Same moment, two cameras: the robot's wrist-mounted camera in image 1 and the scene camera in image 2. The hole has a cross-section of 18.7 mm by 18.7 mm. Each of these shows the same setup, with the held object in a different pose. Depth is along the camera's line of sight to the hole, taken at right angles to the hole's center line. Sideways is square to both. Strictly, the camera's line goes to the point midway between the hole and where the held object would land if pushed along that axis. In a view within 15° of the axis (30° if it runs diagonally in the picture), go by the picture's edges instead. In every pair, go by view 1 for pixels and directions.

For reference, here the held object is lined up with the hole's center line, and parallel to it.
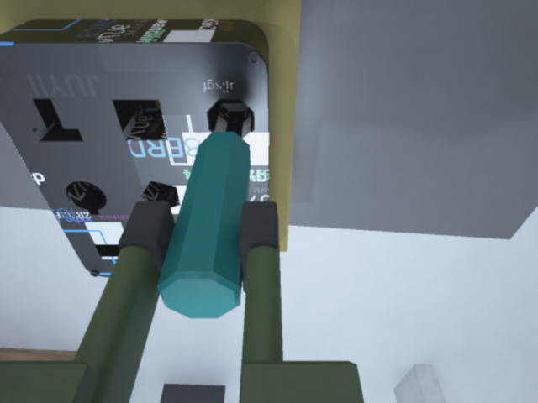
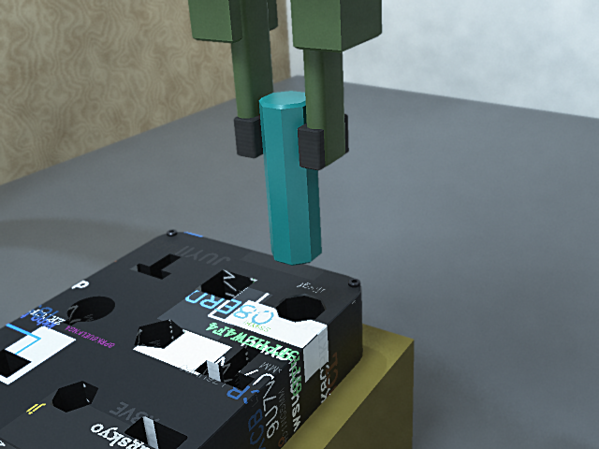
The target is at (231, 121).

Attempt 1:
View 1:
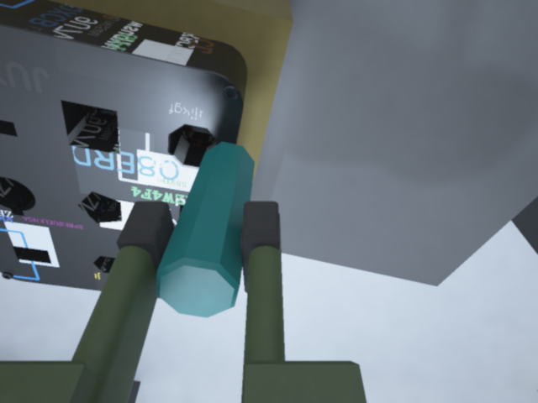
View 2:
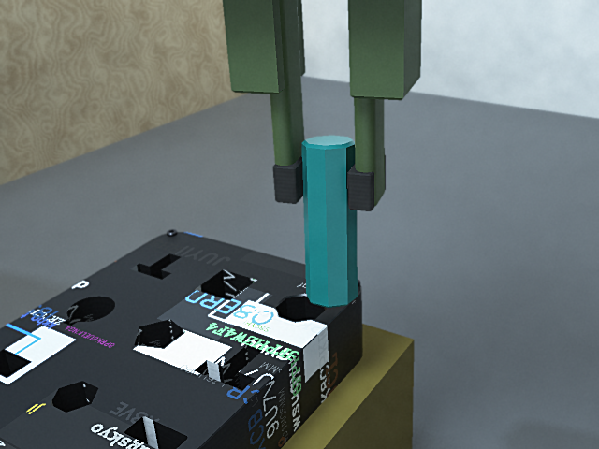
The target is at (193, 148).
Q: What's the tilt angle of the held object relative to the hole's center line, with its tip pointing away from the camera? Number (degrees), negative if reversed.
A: +7
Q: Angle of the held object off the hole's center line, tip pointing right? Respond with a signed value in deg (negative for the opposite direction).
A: +3
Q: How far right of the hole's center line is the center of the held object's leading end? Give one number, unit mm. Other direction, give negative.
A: +14.3
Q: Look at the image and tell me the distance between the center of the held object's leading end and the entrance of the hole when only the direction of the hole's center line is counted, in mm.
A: 8.0

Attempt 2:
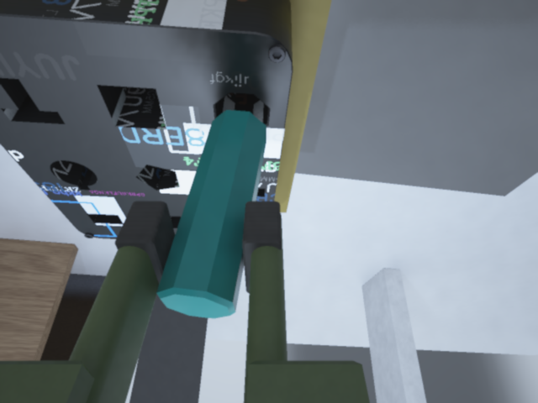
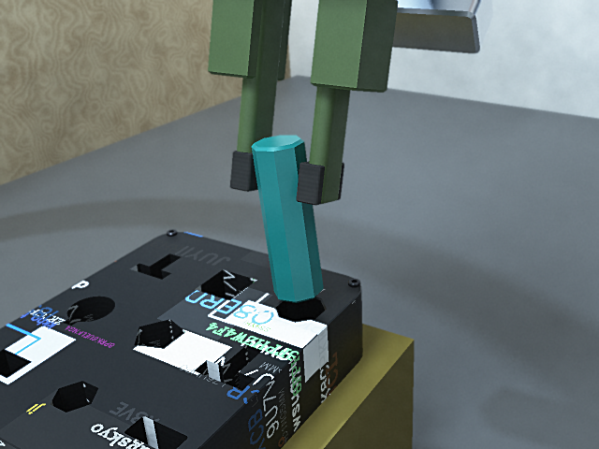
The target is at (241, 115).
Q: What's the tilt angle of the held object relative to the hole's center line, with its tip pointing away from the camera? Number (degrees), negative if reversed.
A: +2
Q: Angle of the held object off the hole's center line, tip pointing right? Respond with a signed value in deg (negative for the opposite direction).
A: +6
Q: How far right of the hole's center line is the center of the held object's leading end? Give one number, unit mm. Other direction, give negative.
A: 0.0
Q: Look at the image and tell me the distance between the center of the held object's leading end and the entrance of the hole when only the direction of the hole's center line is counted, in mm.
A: 7.0

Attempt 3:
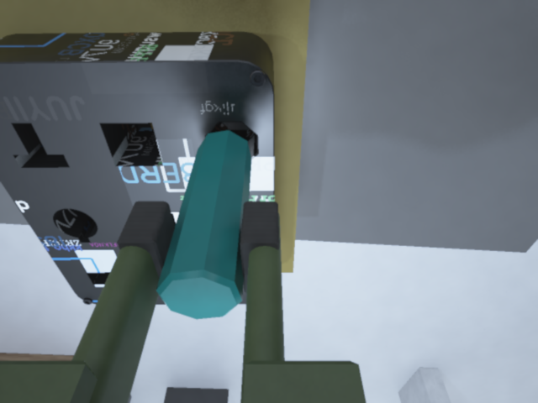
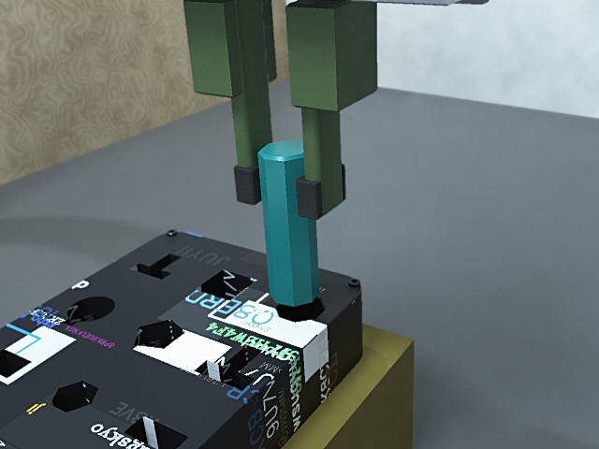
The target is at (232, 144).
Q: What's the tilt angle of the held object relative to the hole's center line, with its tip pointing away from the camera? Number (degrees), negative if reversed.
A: 0
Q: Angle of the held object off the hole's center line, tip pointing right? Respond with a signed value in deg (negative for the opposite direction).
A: 0
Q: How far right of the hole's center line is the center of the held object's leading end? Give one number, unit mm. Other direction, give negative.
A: -2.1
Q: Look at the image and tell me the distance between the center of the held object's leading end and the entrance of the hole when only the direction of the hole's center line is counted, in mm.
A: 5.1

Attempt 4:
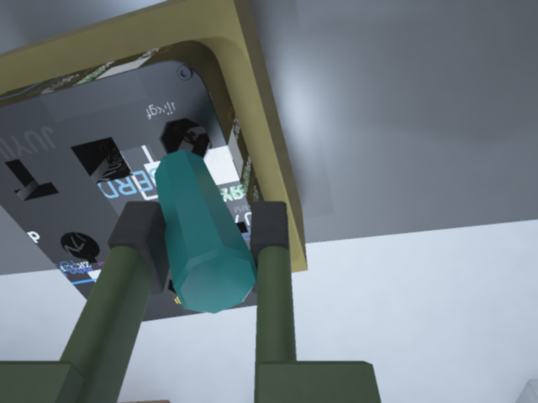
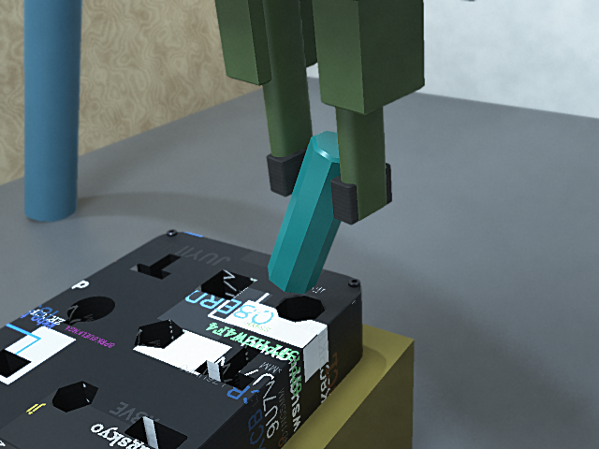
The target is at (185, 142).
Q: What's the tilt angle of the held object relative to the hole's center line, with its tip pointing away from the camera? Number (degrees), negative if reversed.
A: +16
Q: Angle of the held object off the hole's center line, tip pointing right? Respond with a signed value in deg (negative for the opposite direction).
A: -16
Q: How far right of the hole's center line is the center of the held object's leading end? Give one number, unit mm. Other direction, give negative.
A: +3.3
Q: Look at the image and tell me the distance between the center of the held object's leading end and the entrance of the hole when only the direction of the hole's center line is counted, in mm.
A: 16.2

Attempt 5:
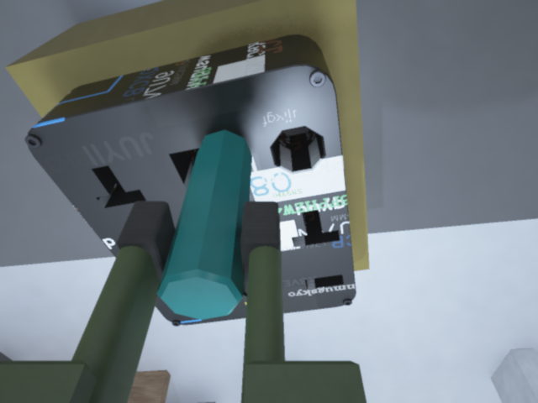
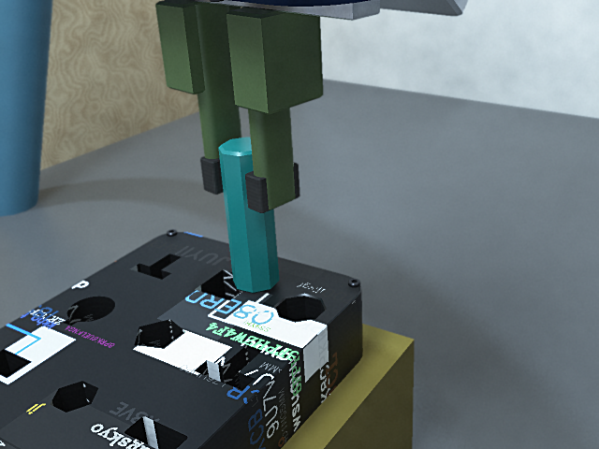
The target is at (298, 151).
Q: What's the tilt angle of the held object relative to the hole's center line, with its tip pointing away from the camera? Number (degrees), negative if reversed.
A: 0
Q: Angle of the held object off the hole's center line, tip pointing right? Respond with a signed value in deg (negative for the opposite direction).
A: 0
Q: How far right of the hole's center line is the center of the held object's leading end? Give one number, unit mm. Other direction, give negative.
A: -26.8
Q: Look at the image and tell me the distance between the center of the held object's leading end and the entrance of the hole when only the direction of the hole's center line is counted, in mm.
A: 1.1
